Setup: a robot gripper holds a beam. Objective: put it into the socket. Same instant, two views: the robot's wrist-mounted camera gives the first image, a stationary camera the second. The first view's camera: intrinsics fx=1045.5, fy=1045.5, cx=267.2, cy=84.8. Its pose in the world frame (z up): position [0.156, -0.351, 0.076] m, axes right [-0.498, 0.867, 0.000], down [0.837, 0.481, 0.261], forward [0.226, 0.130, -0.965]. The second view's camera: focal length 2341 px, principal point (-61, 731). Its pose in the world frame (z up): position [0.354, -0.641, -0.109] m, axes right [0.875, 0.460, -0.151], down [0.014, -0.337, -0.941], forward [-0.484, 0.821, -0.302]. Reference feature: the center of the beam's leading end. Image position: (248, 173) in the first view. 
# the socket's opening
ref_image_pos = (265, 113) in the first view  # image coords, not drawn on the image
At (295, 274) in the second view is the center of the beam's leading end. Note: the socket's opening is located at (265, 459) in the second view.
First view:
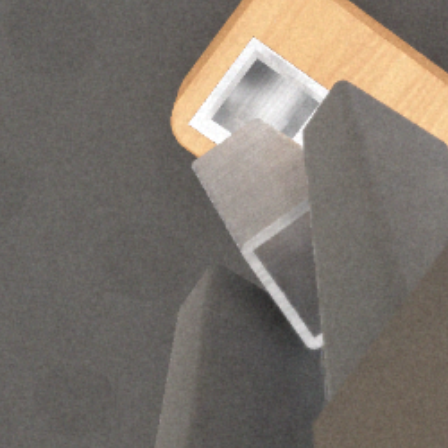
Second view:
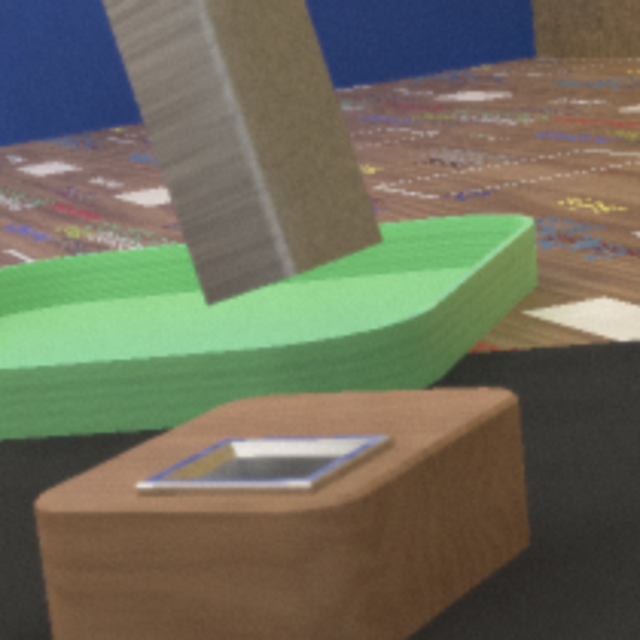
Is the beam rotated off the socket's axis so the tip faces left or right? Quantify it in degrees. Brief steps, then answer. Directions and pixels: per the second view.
Tip at (295, 274)
30 mm back along its center line: (228, 76)
If it were straight, that would be at (272, 64)
The difference has a component of 45.7 px left
At about 7.06 px/mm, that's 45.7 / 7.06 = 6.5 mm
Its tail end leans asin(6.5 / 30) = 13° that way, so its tip points right
Answer: Right, 13°

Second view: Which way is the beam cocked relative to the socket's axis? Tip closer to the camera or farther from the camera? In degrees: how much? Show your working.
If it were straight, the beam would be seen about 82° from end-on
It's seen about 89° from end-on
Its tail end leans 89 - 82 = 7° farther from the camera, so its tip points closer to the camera
Answer: Closer, 7°

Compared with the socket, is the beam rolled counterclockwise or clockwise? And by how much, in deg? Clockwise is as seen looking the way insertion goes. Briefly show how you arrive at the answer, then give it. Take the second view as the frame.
Across its tip, its midline runs from (246, 293) to (342, 256)
Matched to the socket, that would run from (264, 286) to (324, 262)
So it's rolled about 20° clockwise
Answer: Clockwise, 20°

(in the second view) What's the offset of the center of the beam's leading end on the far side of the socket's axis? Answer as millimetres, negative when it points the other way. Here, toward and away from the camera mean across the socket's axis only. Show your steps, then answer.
The second view: tip at (295, 274), socket at (265, 459)
The first view: tip at (248, 173), socket at (265, 113)
Let g be the gap along the axis, d the offset away from the second view's camera, and s the offset to the right in the second view
s ≈ 7.2 mm
In the second view it looks 26.2 mm out along the axis: 0.98 g + 0.21 d = 26.2
In the first view it looks -4.0 mm across the axis (right is positive): 0.99 d - 0.15 s = -4.0
Solving: g = 27.4 mm, d = -2.9 mm
Answer: -2.9

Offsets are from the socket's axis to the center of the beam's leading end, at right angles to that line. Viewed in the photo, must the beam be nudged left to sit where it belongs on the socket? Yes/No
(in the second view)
Yes

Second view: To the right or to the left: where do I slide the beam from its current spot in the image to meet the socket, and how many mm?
To the left, 7.2 mm

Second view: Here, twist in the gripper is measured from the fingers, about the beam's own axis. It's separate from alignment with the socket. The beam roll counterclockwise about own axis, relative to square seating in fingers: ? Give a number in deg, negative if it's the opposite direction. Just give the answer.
-24
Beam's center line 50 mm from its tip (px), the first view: (283, 213)
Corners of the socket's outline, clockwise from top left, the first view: (256, 59), (320, 105), (273, 165), (210, 121)
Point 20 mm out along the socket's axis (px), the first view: (265, 137)
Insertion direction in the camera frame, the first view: [0.00, -0.26, 0.97]
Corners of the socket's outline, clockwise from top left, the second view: (173, 477), (236, 444), (356, 441), (297, 475)
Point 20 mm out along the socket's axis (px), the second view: (251, 328)
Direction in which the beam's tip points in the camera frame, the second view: [0.34, 0.93, 0.14]
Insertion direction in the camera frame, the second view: [0.15, 0.94, 0.30]
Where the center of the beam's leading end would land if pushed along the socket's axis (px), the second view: (314, 457)
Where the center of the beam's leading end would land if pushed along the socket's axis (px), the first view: (249, 138)

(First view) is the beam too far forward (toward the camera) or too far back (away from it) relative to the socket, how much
too far back, 6.8 mm
